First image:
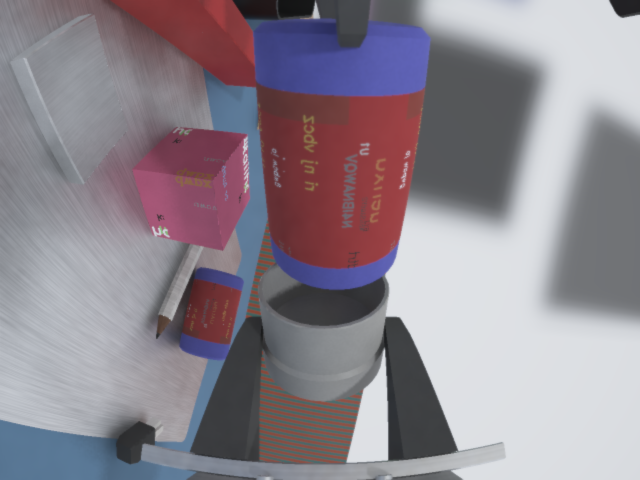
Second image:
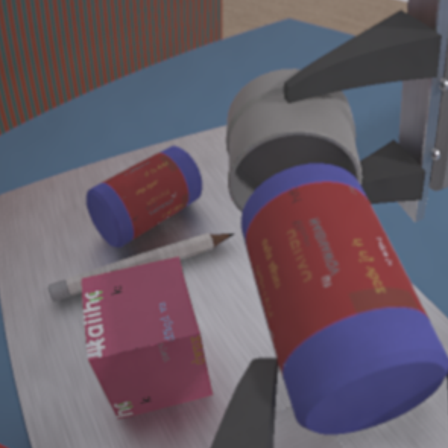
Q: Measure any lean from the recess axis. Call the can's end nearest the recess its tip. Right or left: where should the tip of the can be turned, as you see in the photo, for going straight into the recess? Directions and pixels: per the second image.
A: right

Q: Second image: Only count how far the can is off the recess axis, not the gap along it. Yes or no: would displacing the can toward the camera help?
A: No

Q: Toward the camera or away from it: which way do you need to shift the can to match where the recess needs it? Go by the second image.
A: Away

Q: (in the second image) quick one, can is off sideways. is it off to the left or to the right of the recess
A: to the right

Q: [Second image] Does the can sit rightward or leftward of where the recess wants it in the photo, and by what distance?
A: Rightward, 1 mm
